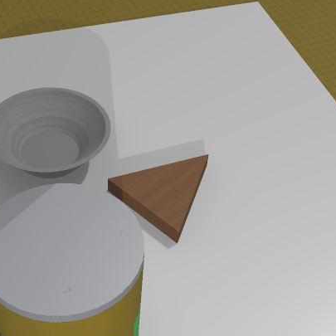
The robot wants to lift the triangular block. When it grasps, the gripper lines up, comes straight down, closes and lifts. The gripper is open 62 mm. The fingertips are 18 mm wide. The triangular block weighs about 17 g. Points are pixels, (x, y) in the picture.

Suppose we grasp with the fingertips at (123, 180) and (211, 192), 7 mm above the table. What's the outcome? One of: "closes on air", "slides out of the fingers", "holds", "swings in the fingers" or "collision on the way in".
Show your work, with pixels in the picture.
Way in: a finger hits the triangular block at (121, 184).
Answer: collision on the way in
